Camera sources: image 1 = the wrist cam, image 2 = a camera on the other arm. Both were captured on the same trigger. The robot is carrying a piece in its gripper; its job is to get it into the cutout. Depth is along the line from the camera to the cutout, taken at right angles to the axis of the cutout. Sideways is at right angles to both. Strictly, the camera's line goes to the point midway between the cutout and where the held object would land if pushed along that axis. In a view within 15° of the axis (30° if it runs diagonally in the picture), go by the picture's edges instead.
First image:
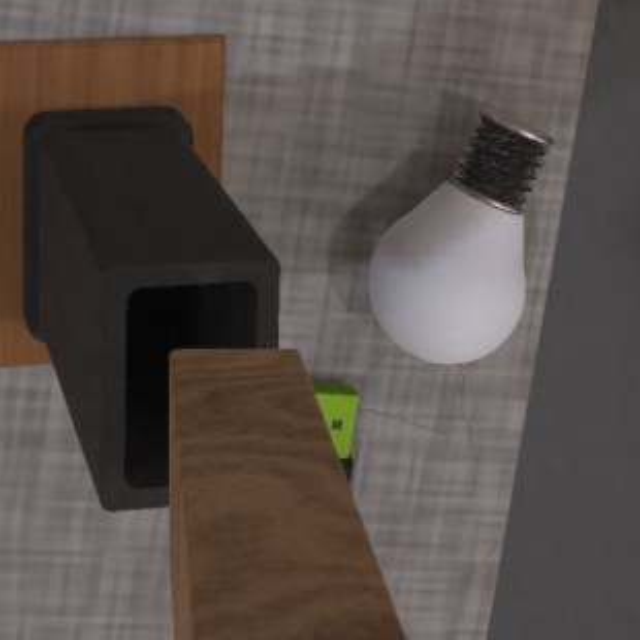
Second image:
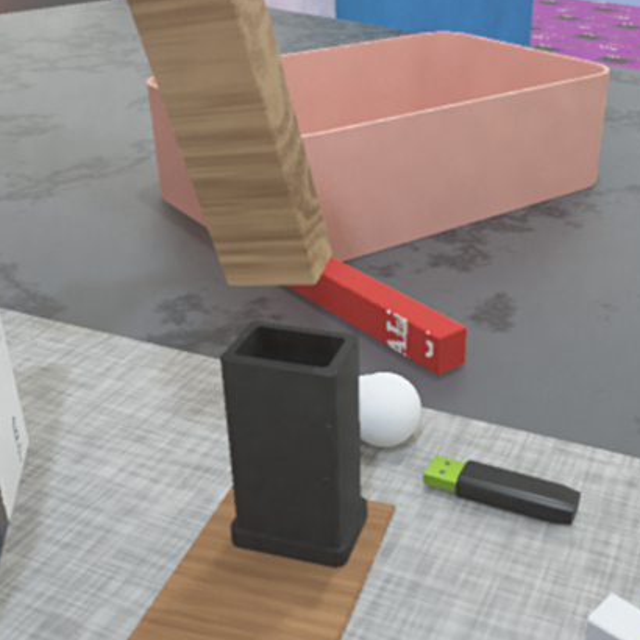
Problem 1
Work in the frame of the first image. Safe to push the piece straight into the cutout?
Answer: No. Tilt the piece's tail end 6 deg right and 13 deg away from the camera, pivoting on its tip. Shift the piece 0.8 mm left and 1.4 mm away from the camera. Then slide it straight in.
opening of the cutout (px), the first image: [190, 385]
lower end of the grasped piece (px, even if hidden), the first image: [235, 456]
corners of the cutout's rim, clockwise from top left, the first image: [126, 288], [258, 280], [252, 479], [124, 490]
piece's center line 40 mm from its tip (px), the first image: [260, 594]
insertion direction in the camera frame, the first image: [-0.21, -0.15, 0.97]
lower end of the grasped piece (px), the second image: [281, 270]
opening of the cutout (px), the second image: [290, 346]
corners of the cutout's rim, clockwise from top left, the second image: [257, 325], [347, 338], [327, 368], [232, 354]
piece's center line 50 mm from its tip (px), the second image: [227, 97]
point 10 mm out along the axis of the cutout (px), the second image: [288, 314]
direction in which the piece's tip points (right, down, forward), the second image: [0.21, 0.78, 0.59]
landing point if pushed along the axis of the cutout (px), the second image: [285, 345]
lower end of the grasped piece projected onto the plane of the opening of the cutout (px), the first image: [191, 373]
